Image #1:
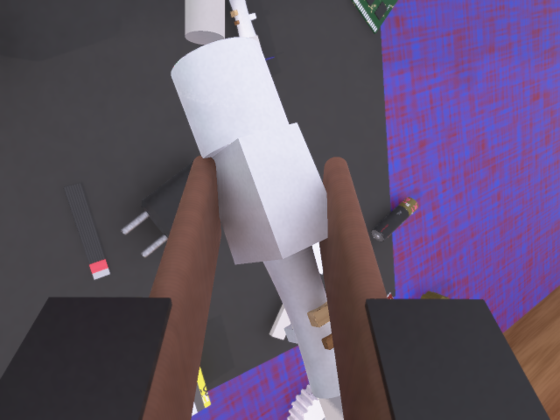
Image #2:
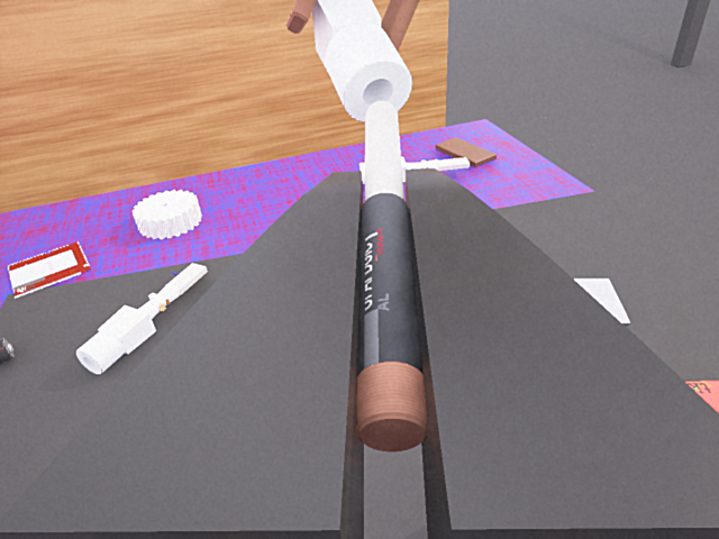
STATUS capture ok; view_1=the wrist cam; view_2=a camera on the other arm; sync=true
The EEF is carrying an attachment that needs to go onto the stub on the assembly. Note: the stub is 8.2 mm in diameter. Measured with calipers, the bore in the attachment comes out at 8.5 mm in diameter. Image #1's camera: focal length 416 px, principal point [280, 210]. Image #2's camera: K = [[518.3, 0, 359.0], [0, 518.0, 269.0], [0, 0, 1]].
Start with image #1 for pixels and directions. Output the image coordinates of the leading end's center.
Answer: [215, 60]
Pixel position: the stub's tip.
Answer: [205, 38]
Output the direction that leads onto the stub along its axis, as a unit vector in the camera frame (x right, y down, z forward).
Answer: [0.01, -1.00, -0.05]
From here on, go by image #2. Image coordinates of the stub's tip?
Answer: [381, 115]
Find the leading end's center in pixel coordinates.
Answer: [378, 93]
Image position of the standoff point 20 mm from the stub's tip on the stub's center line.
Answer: [380, 83]
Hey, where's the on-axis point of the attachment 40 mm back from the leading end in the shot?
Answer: [337, 15]
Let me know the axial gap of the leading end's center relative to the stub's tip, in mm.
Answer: 5.4 mm
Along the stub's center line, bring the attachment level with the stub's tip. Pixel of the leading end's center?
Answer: [378, 102]
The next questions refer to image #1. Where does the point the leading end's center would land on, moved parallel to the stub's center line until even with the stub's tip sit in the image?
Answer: [215, 33]
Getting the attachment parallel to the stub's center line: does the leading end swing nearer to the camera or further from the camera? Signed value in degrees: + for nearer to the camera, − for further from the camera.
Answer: 4.6
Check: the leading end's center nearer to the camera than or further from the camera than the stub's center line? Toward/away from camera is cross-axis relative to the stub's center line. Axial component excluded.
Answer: Nearer
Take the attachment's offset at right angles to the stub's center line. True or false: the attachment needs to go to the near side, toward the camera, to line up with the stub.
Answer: False
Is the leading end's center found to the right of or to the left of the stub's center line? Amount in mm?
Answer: Right, 2.2 mm
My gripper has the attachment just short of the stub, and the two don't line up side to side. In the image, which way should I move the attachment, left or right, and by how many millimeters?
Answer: Left, 2.2 mm
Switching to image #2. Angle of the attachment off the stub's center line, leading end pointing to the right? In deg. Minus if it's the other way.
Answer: 17.3
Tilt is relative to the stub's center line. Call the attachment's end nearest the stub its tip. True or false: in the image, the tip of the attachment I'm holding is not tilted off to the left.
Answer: True
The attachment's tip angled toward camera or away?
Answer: away
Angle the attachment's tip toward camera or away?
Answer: toward
